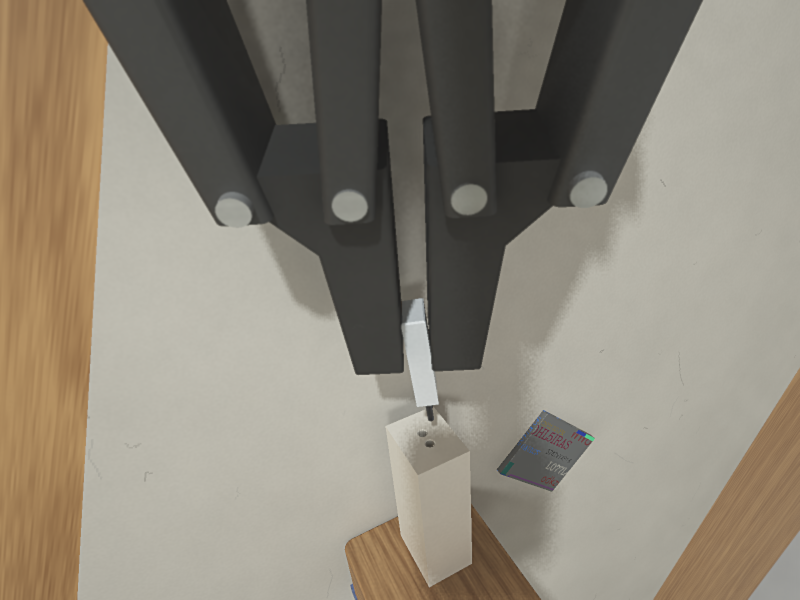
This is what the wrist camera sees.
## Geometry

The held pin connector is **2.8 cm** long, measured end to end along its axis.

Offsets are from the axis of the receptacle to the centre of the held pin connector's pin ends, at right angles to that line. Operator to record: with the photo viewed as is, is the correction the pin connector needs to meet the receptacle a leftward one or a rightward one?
Leftward
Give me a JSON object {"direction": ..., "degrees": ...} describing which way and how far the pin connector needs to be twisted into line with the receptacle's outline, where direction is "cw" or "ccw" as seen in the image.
{"direction": "ccw", "degrees": 26}
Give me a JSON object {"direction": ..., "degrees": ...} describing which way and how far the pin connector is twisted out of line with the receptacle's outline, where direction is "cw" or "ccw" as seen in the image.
{"direction": "cw", "degrees": 26}
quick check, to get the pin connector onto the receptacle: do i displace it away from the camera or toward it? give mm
toward the camera, 1 mm
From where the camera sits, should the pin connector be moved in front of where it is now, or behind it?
in front
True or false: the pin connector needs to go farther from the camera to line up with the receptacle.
False
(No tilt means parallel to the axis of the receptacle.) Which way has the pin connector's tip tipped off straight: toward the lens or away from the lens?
Away from the lens, by 3°.
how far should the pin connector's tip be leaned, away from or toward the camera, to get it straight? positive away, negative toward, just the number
-3°
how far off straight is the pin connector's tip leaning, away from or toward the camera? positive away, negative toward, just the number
+3°
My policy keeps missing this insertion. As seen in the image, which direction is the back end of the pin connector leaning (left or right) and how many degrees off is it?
Left, 4 degrees
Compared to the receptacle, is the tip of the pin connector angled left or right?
Right.
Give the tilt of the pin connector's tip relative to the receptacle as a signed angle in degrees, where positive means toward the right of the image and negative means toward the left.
+4°
